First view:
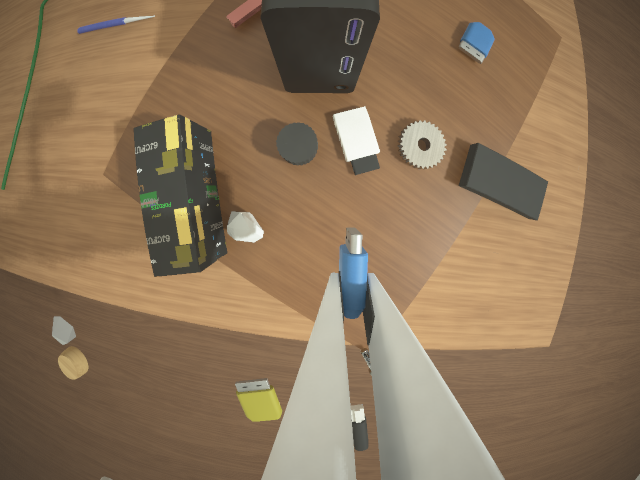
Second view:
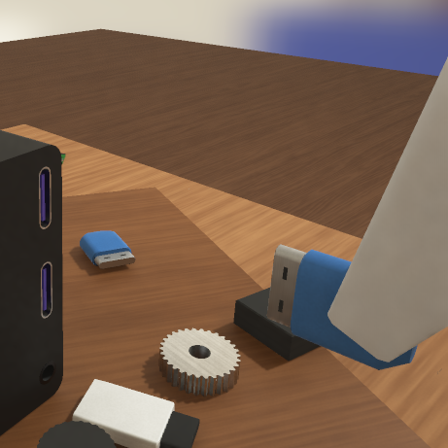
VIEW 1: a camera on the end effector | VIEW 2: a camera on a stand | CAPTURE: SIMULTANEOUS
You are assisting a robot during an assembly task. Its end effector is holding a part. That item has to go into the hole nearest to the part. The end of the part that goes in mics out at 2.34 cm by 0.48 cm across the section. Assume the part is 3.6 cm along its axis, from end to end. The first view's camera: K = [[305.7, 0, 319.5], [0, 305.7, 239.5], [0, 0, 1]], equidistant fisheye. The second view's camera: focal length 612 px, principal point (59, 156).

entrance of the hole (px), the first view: (353, 32)
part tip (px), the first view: (353, 230)
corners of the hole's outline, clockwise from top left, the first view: (350, 19), (362, 19), (356, 43), (345, 43)
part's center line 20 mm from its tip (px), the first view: (352, 276)
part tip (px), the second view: (273, 281)
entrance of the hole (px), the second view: (45, 198)
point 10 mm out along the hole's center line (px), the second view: (64, 205)
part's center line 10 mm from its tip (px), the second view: (309, 294)
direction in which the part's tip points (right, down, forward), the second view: [-0.73, -0.22, 0.64]
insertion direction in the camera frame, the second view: [-0.74, -0.22, 0.64]
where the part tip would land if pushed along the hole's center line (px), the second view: (45, 198)
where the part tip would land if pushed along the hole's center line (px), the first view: (353, 32)
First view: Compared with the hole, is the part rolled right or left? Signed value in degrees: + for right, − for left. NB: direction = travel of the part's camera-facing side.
0
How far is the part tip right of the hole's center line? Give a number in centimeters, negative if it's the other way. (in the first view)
0.00
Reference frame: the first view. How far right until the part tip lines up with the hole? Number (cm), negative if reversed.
0.00
